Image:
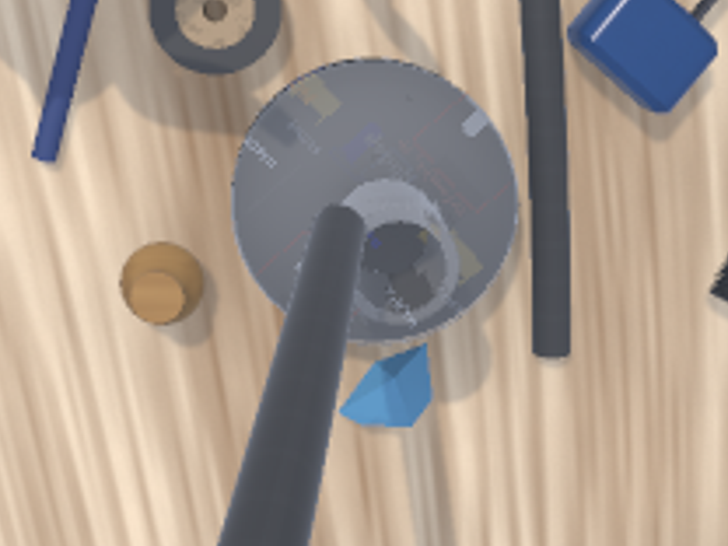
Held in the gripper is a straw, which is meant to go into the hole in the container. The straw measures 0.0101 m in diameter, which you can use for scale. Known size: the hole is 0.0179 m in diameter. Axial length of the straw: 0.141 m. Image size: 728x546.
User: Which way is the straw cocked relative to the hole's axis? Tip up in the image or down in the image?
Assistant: up
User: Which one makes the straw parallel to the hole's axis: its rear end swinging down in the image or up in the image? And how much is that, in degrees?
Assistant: up, 9°
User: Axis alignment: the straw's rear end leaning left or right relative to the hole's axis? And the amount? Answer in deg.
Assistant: left, 7°
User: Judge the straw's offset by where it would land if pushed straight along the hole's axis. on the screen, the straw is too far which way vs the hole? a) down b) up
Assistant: b
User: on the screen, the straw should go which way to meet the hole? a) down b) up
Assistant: a
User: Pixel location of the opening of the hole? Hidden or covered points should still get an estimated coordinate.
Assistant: [399, 267]
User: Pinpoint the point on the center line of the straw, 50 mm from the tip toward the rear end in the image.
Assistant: [310, 352]
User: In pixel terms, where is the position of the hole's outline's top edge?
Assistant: [402, 221]
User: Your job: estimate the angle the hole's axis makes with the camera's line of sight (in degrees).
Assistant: 15°
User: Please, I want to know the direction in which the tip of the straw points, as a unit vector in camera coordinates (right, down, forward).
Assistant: [0.21, -0.54, 0.81]
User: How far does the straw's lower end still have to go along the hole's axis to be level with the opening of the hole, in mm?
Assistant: Can't tell exactly when looking along the axis: roughly 0 to 14 mm. A look from the side would settle it.
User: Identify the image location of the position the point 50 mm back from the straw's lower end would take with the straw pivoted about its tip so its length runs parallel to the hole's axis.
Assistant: [353, 304]
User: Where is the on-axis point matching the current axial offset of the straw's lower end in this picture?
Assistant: [401, 272]
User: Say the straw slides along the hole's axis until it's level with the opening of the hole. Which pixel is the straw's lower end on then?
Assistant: [338, 226]
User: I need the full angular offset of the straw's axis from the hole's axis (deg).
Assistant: 11°
